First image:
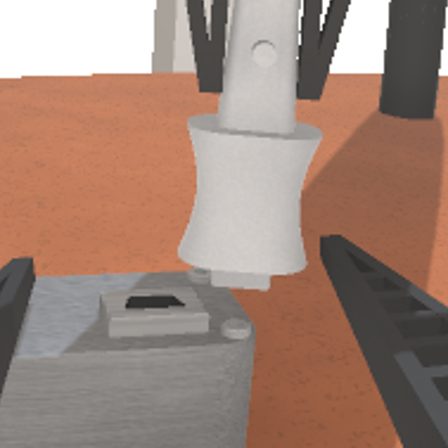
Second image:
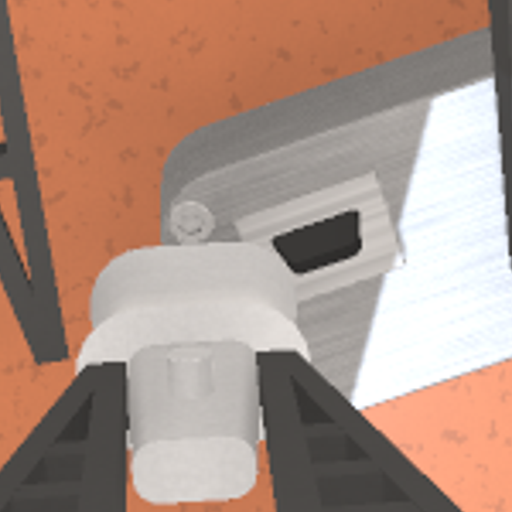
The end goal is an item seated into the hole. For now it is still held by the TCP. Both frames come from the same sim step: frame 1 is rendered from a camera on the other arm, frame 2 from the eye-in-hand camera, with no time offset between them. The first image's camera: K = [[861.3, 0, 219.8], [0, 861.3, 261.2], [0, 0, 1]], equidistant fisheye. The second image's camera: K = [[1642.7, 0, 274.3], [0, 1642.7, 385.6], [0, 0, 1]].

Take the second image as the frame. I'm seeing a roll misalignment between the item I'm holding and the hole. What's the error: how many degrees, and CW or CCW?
16° CW
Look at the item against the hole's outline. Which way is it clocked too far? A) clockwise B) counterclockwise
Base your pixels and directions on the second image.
A
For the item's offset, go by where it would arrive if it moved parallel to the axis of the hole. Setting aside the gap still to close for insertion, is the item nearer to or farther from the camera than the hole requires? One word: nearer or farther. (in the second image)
farther
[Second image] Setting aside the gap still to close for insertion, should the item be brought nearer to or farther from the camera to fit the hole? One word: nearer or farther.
nearer
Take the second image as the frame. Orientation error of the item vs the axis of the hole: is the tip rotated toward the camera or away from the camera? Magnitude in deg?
away, 1°
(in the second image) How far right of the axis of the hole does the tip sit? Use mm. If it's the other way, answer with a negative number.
-18.6
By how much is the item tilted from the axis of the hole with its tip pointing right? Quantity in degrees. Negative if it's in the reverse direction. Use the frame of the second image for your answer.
+1
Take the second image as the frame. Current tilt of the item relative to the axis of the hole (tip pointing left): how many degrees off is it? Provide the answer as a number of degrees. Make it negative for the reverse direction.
-1
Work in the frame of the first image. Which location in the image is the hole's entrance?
[153, 301]
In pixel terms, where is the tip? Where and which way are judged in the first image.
[239, 282]
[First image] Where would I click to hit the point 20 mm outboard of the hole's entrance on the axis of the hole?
[157, 211]
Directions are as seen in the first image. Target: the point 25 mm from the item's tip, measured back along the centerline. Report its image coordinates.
[250, 171]
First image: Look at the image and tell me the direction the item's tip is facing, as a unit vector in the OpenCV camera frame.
[-0.08, 0.92, 0.38]
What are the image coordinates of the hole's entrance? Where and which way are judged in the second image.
[321, 244]
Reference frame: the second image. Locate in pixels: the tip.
[193, 295]
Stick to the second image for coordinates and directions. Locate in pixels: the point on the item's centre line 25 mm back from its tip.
[194, 352]
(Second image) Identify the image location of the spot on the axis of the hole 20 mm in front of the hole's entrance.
[335, 286]
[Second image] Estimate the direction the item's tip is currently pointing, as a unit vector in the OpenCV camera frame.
[-0.05, -0.33, 0.94]
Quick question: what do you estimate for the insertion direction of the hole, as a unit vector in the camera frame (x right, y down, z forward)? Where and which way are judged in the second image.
[-0.07, -0.35, 0.93]
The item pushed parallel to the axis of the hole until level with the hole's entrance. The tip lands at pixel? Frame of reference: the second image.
[193, 288]
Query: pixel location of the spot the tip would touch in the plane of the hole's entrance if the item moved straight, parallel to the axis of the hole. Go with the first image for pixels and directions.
[238, 297]
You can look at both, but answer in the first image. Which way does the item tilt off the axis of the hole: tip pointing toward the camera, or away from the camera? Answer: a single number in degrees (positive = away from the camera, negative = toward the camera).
+1
